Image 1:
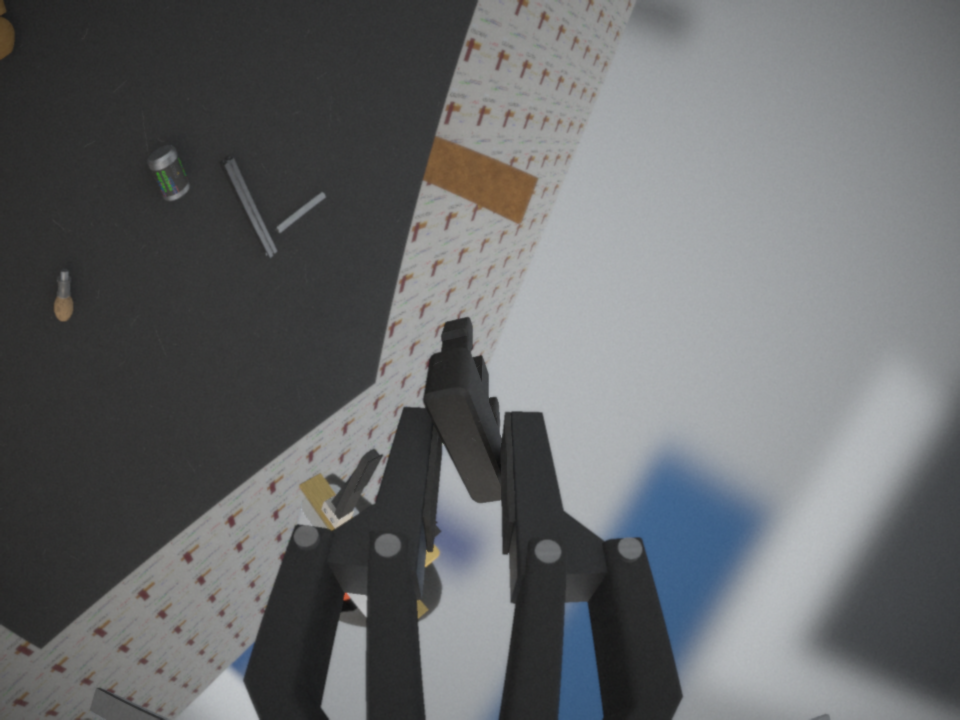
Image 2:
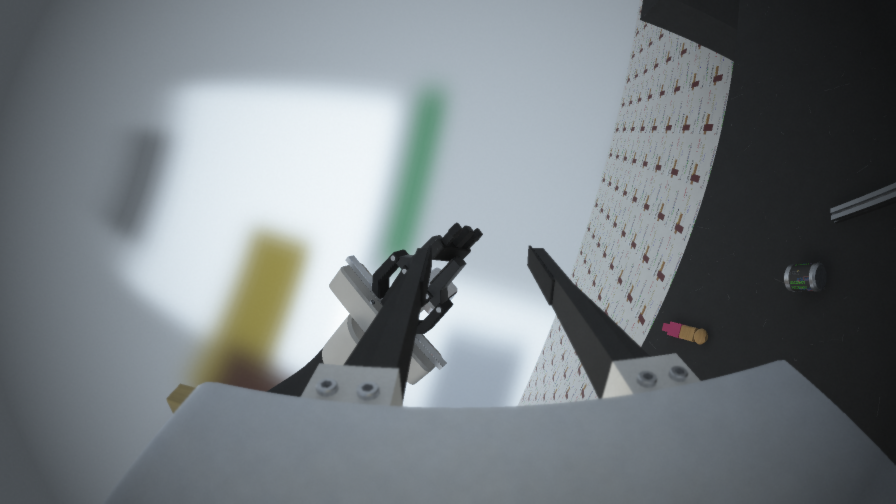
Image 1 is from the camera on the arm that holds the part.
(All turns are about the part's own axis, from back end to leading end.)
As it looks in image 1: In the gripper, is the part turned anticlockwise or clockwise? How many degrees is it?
18° anticlockwise
